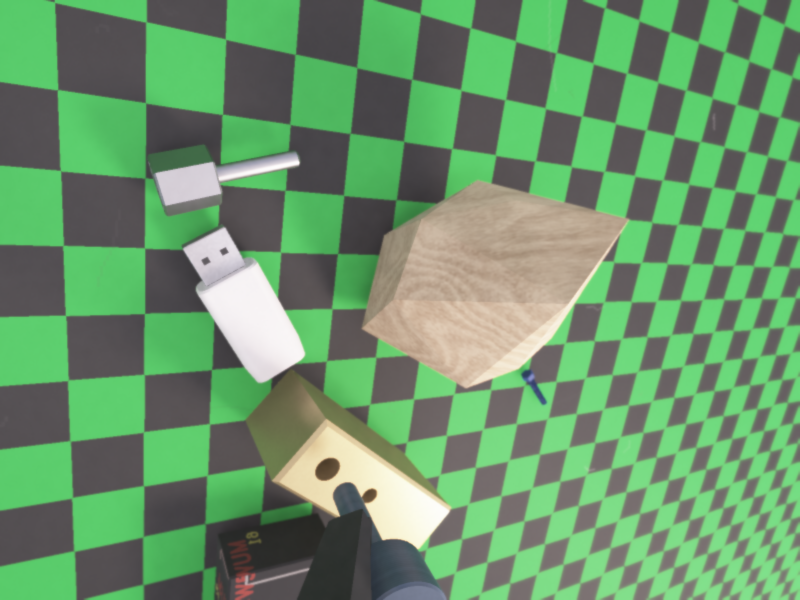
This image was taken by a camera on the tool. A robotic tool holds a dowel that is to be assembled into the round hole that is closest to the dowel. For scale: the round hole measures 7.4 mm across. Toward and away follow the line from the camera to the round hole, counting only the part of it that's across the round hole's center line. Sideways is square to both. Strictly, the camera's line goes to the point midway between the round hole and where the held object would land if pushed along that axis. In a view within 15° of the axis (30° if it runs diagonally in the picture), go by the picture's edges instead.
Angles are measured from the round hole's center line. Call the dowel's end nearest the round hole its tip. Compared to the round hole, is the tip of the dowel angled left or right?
Right.
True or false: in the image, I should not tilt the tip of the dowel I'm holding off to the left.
False
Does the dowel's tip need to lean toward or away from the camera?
It needs to lean toward the camera.
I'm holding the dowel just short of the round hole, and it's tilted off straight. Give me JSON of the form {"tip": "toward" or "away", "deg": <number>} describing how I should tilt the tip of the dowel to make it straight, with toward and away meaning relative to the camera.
{"tip": "toward", "deg": 7}
